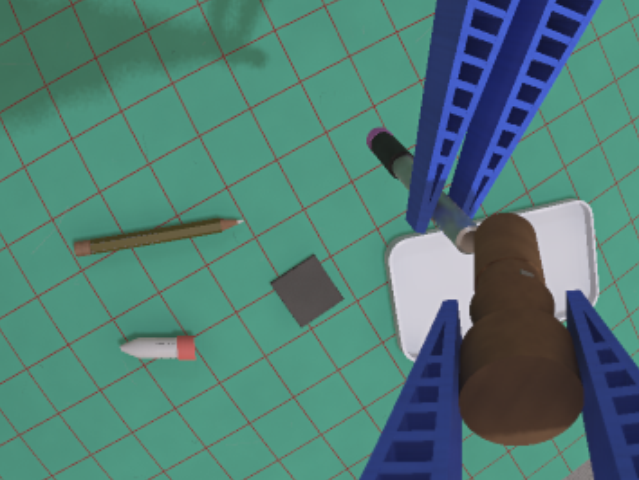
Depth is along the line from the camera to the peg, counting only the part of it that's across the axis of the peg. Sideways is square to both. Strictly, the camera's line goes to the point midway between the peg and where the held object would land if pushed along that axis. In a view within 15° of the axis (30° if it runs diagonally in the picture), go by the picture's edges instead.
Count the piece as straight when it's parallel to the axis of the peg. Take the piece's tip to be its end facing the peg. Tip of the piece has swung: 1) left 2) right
2

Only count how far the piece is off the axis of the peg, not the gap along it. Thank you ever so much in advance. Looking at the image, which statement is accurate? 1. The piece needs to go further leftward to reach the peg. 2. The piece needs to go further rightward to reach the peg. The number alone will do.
1

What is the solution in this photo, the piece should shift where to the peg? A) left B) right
A
